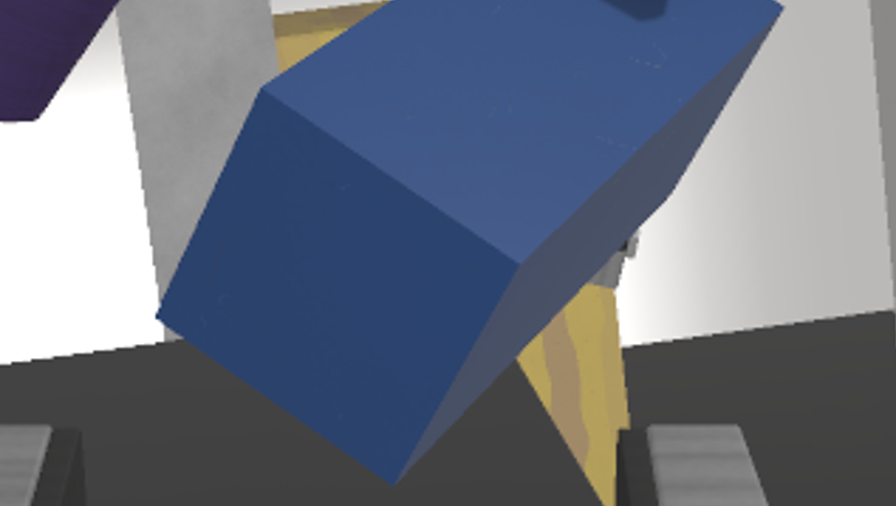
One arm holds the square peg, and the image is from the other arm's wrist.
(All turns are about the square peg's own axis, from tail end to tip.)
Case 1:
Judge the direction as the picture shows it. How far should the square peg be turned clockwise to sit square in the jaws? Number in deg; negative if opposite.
-16
